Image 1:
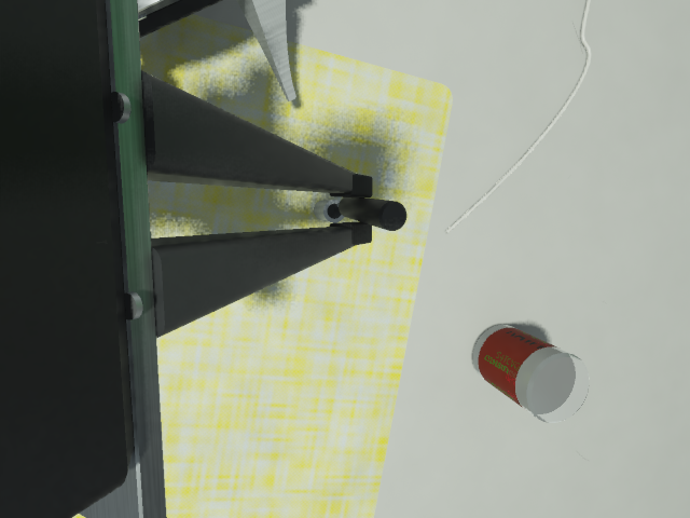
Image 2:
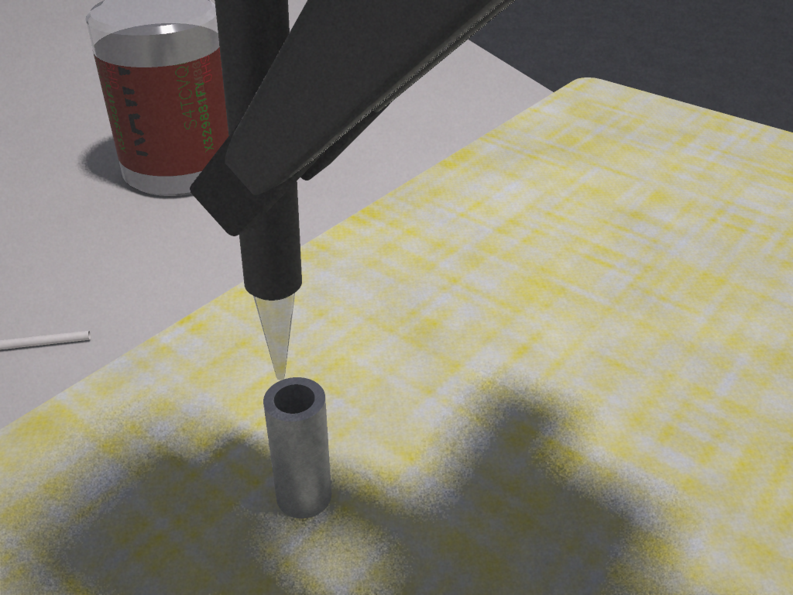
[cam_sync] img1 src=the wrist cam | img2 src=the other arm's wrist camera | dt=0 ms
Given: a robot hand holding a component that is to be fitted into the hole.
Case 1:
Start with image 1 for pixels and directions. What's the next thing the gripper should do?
Swing the component's back end 3° toward the top of the picture, pivoting on its leading end. Shift the component 4 mm toward the bottom of the picture. Then guide it straight in.
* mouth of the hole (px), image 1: (334, 211)
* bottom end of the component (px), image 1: (338, 204)
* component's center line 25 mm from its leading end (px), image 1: (349, 207)
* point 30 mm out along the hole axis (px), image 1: (347, 212)
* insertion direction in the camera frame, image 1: [-0.24, -0.13, 0.96]
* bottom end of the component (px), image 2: (280, 377)
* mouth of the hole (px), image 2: (294, 398)
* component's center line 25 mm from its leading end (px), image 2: (272, 276)
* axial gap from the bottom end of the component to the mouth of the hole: 10 mm
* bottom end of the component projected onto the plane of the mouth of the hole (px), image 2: (284, 410)
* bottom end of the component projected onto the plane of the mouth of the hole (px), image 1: (334, 204)
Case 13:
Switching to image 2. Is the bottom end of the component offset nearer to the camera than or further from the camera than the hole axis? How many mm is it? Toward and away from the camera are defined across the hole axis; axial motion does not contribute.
3 mm nearer
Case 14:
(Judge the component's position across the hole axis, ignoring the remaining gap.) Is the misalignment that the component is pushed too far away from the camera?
No
